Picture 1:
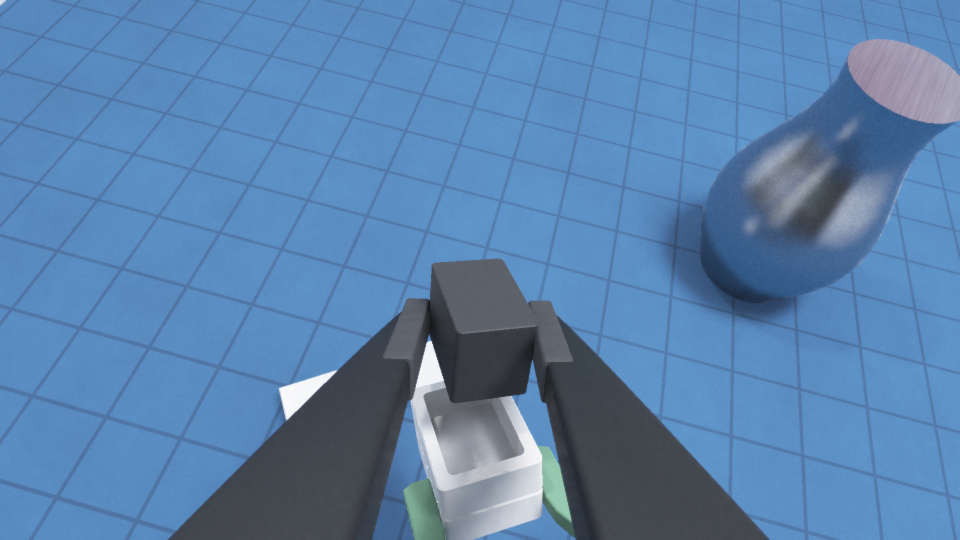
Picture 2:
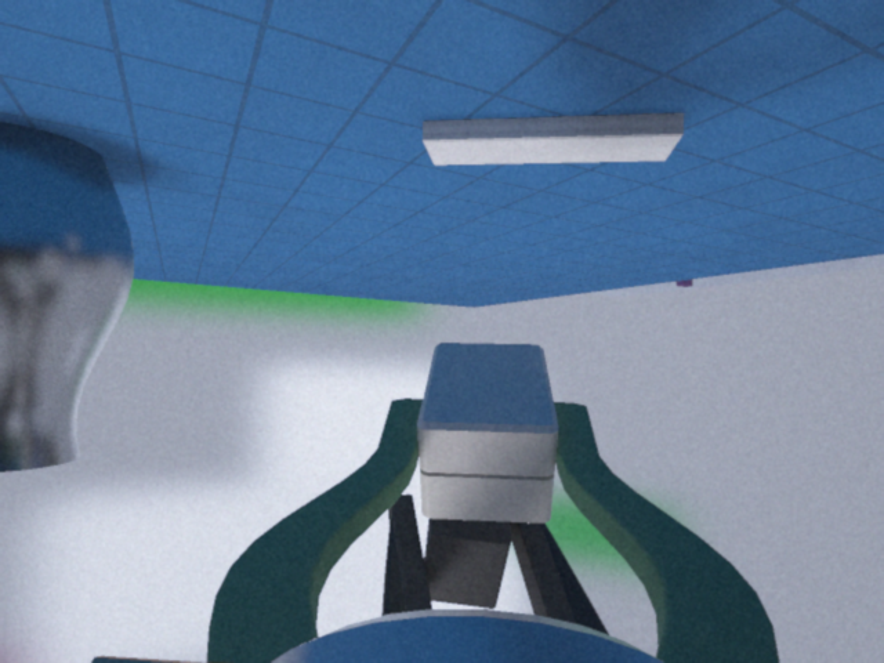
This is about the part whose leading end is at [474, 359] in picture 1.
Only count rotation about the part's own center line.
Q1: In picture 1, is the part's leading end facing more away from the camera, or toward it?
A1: Away

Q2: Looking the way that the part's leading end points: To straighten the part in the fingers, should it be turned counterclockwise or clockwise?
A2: Clockwise

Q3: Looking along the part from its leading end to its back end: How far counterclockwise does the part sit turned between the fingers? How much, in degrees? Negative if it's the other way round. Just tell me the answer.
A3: -16
